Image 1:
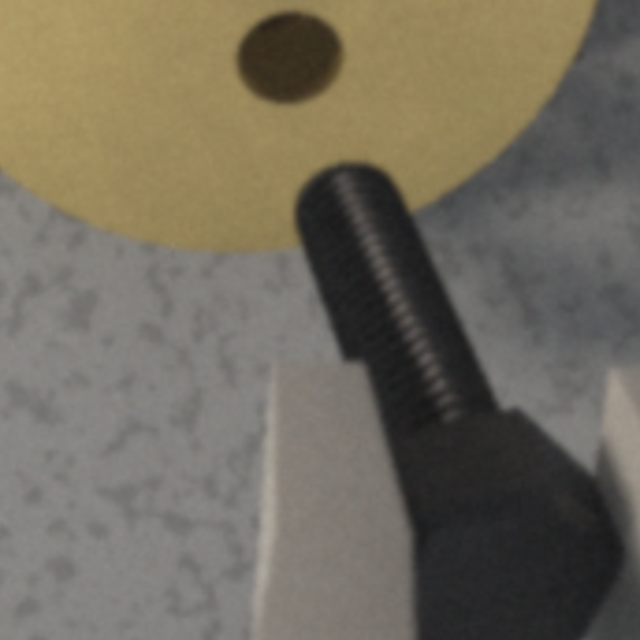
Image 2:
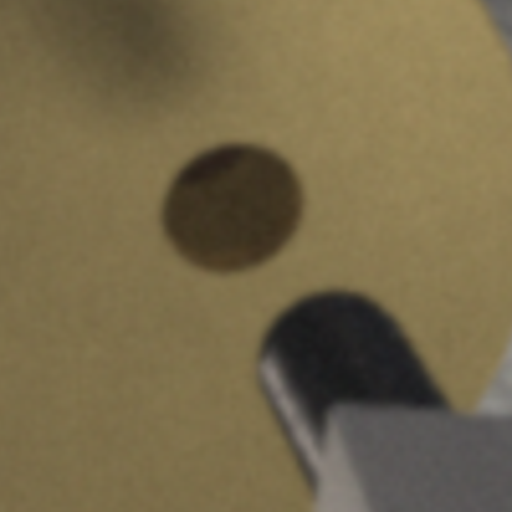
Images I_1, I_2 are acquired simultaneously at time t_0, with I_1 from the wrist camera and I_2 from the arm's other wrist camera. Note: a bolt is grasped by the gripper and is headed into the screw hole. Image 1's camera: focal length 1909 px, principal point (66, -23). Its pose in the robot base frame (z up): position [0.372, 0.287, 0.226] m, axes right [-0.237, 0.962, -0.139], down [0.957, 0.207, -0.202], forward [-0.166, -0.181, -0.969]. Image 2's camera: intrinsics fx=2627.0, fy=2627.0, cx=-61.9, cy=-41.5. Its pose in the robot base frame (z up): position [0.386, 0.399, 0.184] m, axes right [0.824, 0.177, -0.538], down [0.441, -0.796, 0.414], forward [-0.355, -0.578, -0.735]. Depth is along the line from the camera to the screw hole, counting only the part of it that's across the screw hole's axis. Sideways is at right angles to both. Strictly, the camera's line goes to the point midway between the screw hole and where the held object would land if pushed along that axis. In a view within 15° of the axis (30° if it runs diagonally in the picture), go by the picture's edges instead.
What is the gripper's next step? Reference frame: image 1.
Tilt the bolt's tail end 5 degrees left, pivoting on its tip. Shift the bolt 2.1 mm left and 0.7 mm towards the camera. Then guide it straight in.
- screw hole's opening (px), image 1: (290, 58)
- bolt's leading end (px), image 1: (346, 206)
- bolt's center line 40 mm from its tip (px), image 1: (474, 519)
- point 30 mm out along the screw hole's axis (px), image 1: (328, 236)
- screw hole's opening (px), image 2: (233, 208)
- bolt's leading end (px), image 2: (329, 355)
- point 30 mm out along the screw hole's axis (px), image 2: (343, 422)
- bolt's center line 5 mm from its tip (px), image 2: (348, 389)
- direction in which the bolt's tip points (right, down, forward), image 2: [-0.10, -0.29, 0.95]
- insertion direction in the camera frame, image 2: [-0.13, -0.37, 0.92]
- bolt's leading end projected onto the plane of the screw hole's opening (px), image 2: (237, 182)
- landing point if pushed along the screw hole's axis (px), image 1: (311, 59)
